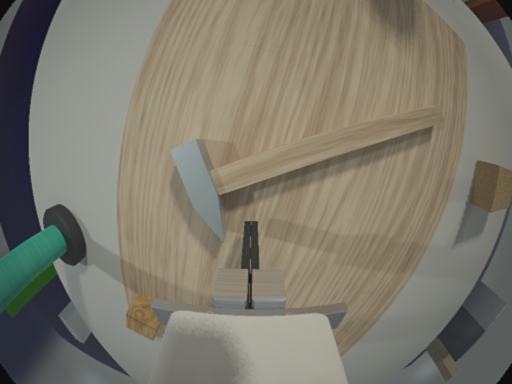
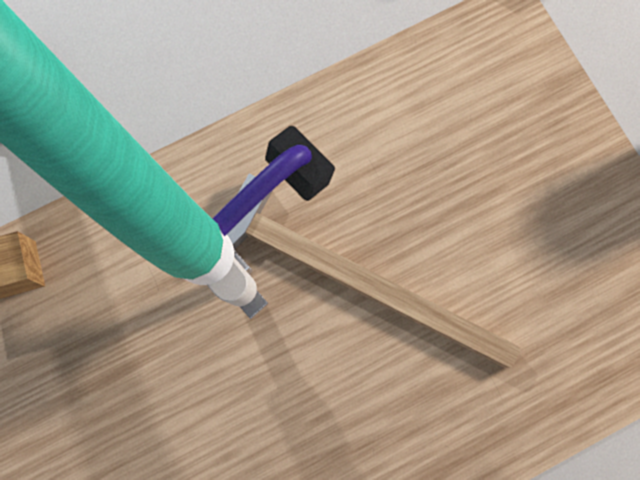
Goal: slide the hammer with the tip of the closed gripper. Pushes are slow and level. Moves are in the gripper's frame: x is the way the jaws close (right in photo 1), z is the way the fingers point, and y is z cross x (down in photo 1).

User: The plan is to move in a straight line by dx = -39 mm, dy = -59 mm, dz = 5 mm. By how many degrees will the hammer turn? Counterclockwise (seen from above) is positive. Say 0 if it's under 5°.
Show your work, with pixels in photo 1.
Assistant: The push goes from [251, 230] to [202, 157].
In photo 1, it goes mostly up.
The center of mass is at [228, 174].
The push's line passes left of the center of mass.
Pushing up, left of the center of mass, turns it clockwise.
Answer: -15

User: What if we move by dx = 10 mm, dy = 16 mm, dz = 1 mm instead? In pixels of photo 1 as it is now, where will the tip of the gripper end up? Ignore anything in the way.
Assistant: [262, 245]
